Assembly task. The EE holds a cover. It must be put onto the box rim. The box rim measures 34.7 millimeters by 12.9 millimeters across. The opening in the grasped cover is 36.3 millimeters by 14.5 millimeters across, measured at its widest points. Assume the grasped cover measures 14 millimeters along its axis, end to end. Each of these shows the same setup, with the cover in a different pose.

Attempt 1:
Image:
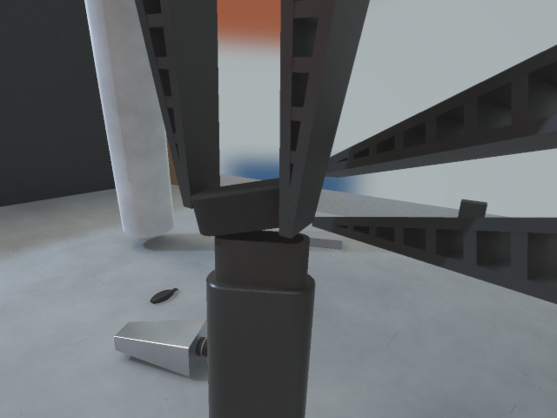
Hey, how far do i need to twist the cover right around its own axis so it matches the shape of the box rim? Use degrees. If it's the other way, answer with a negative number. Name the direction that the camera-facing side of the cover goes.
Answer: 3

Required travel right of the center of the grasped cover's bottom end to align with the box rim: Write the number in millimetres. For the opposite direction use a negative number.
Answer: 4.0

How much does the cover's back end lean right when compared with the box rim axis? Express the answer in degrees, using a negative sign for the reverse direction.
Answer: -12

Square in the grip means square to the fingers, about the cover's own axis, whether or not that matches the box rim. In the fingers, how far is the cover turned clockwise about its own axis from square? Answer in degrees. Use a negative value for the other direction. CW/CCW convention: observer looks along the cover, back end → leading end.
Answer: -26
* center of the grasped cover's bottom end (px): (251, 223)
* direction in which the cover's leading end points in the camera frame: [0.17, 0.94, 0.31]

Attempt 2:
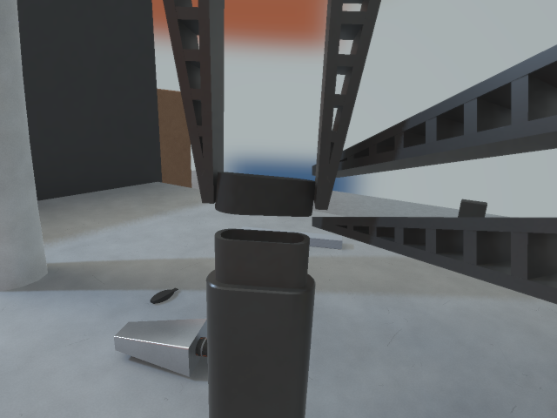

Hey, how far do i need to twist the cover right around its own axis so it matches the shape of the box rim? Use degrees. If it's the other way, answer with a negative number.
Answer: -27

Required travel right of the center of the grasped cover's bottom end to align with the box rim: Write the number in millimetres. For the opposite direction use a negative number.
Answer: -0.8

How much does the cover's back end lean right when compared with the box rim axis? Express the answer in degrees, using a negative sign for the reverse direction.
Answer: 4

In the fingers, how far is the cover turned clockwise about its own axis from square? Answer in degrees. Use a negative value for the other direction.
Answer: -28
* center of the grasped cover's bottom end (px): (265, 212)
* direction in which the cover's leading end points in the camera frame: [-0.11, 0.98, 0.16]

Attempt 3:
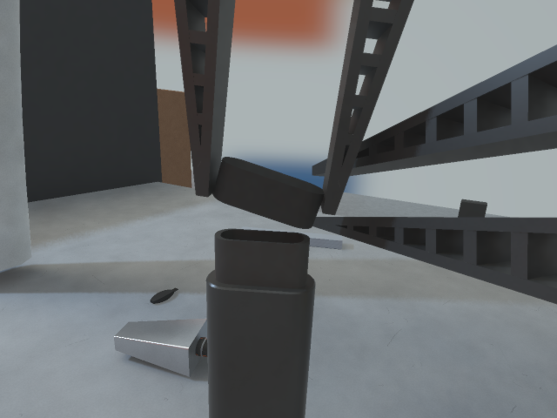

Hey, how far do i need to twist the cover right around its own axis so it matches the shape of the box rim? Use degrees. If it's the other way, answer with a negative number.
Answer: 0

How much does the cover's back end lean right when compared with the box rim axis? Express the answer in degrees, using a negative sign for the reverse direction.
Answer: 16

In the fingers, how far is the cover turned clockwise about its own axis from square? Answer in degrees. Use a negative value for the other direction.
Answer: 0
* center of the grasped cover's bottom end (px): (263, 209)
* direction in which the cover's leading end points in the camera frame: [-0.31, 0.90, 0.30]

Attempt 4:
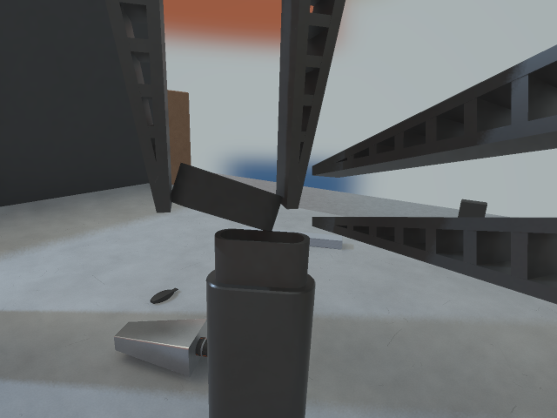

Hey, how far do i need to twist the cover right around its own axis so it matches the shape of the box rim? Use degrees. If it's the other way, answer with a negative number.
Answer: -18

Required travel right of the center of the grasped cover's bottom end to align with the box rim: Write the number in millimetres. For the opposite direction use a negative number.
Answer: 14.6

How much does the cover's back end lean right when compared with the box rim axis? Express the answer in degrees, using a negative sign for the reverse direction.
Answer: 17

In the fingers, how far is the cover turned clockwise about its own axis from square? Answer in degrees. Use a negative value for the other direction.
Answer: -1
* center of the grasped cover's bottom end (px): (222, 215)
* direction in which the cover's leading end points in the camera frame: [-0.31, 0.95, 0.04]

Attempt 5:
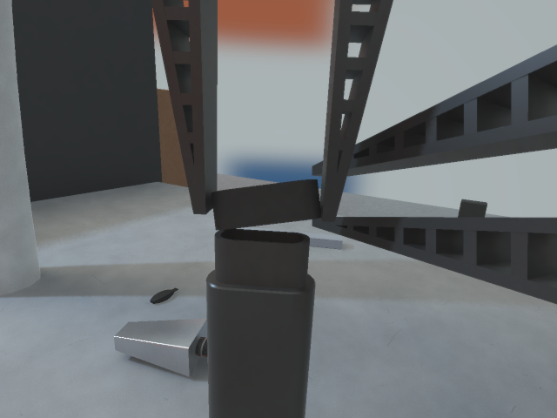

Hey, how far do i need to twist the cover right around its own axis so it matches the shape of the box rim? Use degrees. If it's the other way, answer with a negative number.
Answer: 0

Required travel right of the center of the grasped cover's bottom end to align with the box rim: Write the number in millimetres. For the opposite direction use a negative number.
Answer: -2.2

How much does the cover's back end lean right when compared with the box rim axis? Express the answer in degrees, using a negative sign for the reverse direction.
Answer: -9

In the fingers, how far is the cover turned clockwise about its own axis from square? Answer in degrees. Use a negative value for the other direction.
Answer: 1
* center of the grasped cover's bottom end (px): (268, 224)
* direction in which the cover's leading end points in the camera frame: [0.12, 0.99, 0.01]

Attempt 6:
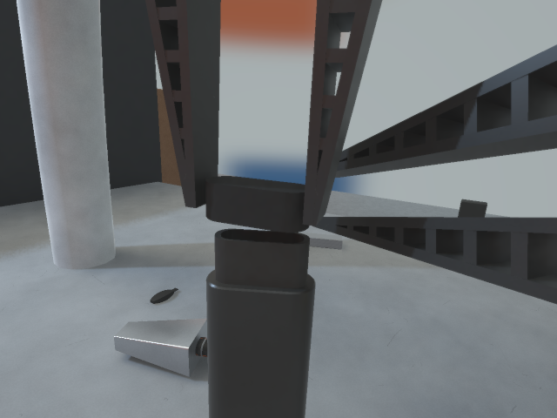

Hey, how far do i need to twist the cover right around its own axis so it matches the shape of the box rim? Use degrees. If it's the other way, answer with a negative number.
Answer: 15

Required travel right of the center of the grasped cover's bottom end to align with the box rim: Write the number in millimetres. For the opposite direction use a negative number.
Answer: 2.2

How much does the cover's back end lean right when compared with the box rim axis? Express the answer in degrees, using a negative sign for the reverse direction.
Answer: 0

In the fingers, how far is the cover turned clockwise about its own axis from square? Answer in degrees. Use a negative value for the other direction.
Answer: 0
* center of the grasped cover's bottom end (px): (256, 220)
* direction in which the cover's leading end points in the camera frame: [-0.05, 0.96, 0.29]
